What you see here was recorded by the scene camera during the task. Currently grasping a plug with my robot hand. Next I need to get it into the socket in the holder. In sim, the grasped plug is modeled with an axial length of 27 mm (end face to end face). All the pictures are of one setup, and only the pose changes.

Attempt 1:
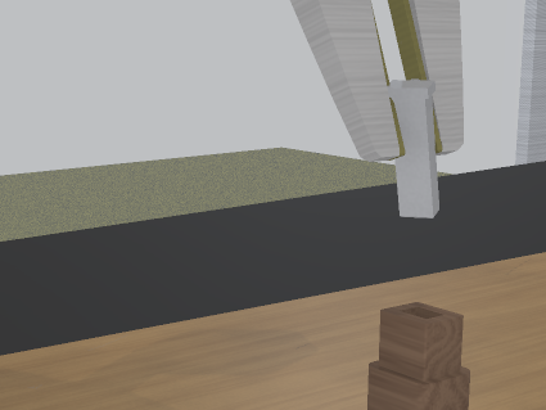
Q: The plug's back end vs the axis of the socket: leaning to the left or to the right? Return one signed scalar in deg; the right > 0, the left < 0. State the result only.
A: -6.3
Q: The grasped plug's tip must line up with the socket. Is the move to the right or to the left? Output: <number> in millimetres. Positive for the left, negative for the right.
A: -1.3
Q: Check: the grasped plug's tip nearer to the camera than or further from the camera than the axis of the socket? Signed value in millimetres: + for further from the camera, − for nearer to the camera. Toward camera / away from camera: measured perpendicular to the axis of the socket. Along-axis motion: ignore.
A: +1.1

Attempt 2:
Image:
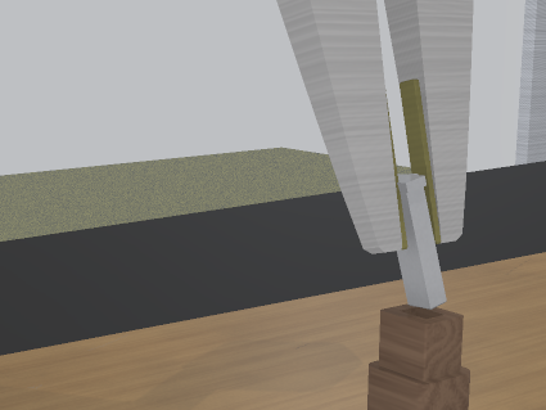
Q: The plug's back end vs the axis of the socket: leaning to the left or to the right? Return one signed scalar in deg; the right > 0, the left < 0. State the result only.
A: -13.6
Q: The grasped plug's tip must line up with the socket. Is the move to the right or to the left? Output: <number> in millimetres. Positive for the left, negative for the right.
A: +1.1
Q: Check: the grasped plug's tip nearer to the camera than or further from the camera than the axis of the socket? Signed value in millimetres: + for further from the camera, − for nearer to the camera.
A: +1.1

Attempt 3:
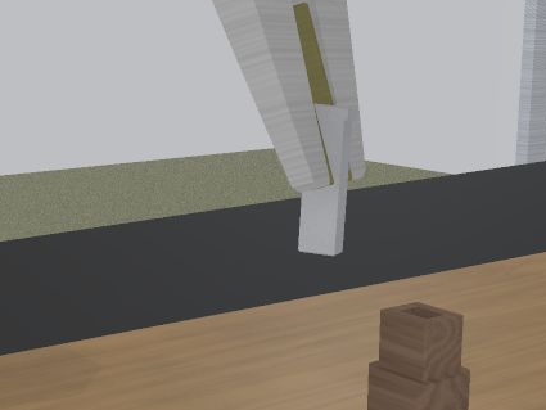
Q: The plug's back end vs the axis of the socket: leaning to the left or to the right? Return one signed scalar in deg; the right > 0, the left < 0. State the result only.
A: +2.5
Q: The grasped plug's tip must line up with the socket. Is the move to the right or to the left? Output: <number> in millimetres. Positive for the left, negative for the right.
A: -19.9
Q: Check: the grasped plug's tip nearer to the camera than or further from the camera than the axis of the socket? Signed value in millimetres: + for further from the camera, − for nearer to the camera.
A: -18.9

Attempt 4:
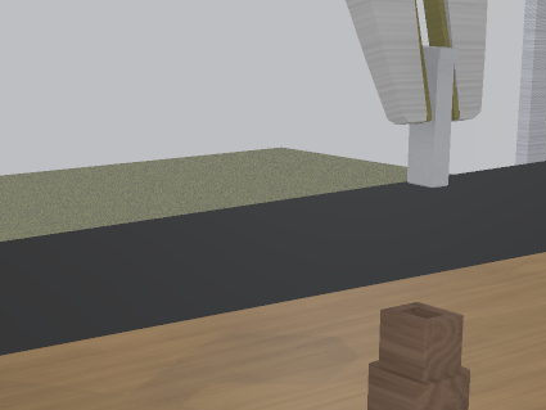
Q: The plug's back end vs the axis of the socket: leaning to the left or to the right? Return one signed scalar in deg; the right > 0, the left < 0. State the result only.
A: 0.0
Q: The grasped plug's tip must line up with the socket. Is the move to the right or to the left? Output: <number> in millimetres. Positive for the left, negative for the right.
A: 0.0
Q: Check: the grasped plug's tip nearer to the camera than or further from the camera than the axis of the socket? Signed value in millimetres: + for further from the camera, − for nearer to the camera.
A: 0.0

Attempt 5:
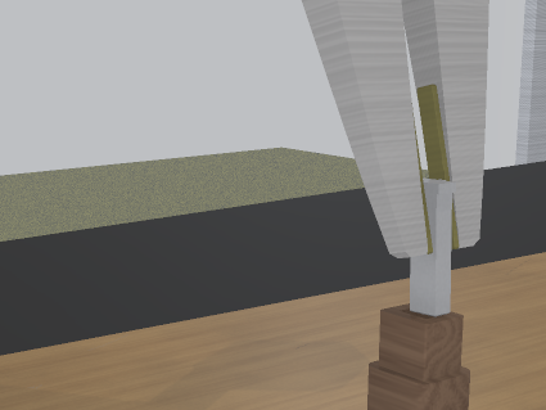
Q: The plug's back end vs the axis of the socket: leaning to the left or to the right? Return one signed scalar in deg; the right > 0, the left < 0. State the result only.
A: -1.9
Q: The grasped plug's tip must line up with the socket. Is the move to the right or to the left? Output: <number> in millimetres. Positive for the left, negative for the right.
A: +1.6
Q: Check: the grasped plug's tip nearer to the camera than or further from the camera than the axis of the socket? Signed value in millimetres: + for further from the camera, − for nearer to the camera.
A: -0.7

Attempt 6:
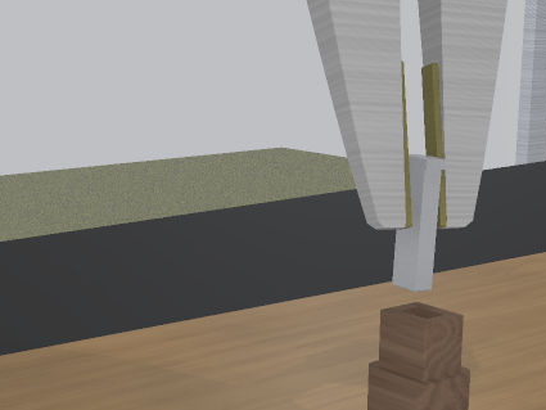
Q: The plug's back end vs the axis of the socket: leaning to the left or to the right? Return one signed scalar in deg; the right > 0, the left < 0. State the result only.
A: +2.2
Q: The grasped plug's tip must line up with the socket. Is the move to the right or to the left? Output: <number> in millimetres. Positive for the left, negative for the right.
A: -2.3
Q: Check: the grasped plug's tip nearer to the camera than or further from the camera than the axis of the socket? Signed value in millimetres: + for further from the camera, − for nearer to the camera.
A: +1.4

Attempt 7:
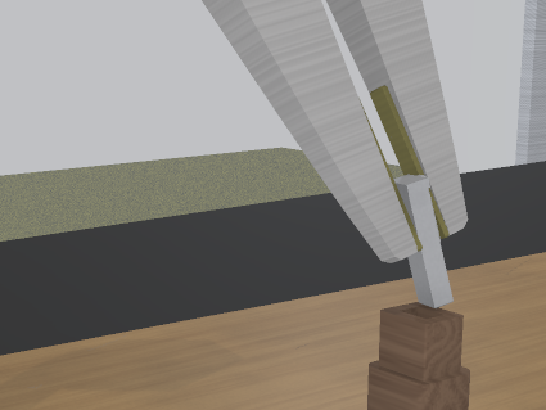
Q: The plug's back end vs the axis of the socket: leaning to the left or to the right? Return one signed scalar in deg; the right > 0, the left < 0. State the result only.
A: -15.0
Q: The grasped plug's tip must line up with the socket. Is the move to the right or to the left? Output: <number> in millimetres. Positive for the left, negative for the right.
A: +2.8
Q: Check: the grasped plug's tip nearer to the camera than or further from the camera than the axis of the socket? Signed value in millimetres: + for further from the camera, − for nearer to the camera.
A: +5.0

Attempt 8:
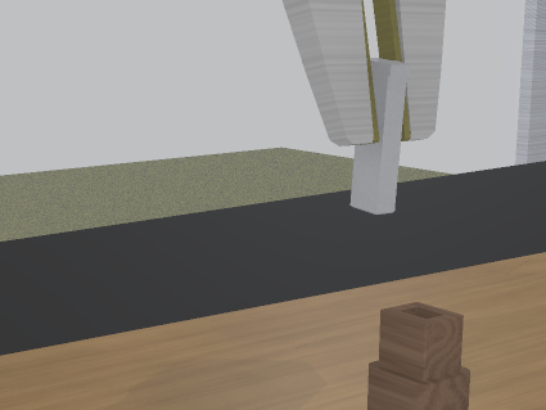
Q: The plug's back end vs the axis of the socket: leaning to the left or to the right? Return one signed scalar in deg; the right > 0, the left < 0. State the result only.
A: +2.9
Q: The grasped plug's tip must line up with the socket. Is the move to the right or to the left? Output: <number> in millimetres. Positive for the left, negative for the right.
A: -10.3
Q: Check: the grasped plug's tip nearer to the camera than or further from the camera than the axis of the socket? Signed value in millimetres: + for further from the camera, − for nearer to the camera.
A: -20.5
